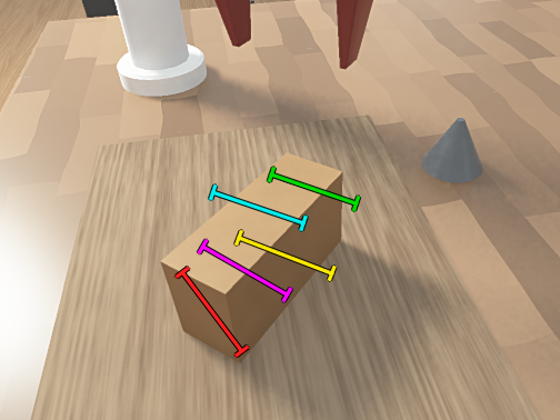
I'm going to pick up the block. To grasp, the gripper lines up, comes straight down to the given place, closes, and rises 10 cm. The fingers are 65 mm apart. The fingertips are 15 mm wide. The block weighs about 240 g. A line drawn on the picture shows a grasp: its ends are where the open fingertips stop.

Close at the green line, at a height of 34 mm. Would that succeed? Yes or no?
Yes
